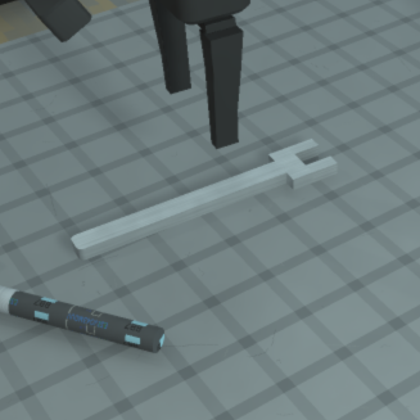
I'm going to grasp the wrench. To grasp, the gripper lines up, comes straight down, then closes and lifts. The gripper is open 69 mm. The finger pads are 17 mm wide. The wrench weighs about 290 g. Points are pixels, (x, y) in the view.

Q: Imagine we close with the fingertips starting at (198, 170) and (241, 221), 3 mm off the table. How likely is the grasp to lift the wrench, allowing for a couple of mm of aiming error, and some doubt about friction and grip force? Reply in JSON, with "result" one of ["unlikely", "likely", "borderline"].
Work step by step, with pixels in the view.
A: Way in: clear.
The fingers overlap it by 7 mm from their tips.
Width at the pads: 16 mm
Once gripped, the pads press on it head-on.
Weight: about 290 g
Center of mass: (218, 195), 2 mm horizontally from the middle of where it's gripped
The pads can hold that.
Answer: {"result": "likely"}
